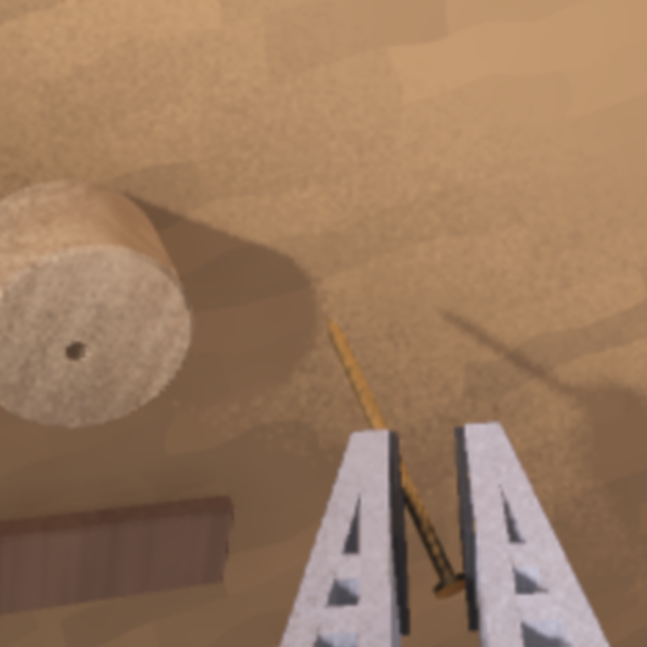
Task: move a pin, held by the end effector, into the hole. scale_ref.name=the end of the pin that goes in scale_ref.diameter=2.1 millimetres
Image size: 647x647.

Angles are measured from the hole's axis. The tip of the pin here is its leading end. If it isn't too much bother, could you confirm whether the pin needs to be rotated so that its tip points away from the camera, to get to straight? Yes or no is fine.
Yes
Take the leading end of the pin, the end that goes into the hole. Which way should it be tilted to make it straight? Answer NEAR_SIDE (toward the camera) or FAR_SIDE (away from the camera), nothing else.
FAR_SIDE
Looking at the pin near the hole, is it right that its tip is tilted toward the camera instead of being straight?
Yes
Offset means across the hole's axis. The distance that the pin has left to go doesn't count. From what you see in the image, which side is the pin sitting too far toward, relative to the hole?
The right
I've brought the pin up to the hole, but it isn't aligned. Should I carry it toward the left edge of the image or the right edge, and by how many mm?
The left edge, 31.7 mm
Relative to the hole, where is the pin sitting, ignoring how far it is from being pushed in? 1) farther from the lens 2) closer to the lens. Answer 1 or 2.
1
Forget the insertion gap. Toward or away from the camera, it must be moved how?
Toward the camera
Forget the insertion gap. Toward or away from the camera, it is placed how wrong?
Too far away from the camera
